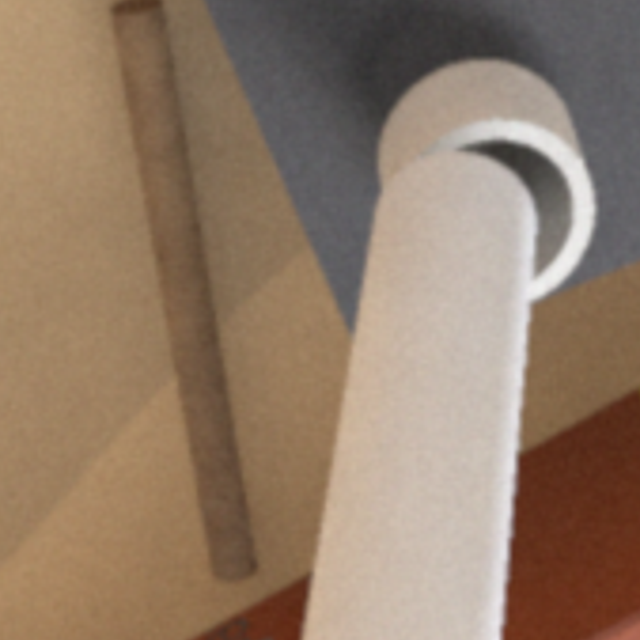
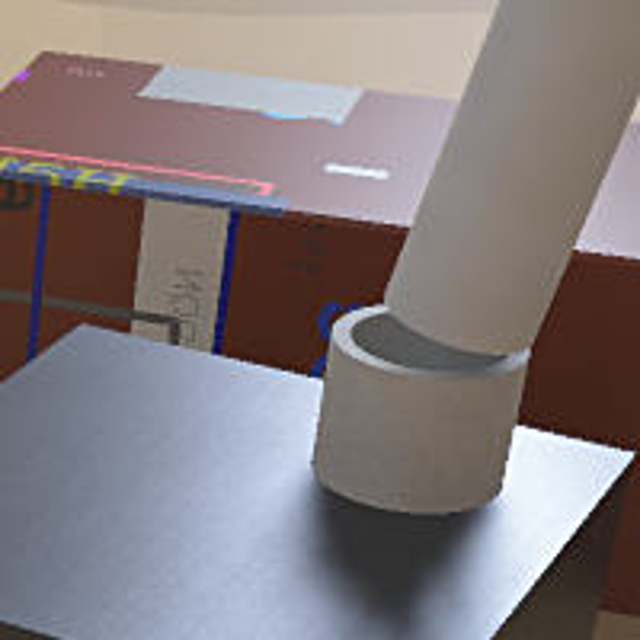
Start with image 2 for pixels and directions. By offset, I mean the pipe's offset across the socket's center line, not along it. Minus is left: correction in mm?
-1.7 mm

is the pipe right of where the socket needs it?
yes

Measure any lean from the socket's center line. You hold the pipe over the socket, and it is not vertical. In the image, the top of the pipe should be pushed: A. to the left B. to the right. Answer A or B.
A

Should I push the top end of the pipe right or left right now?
Left

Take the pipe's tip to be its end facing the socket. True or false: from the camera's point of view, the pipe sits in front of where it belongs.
True
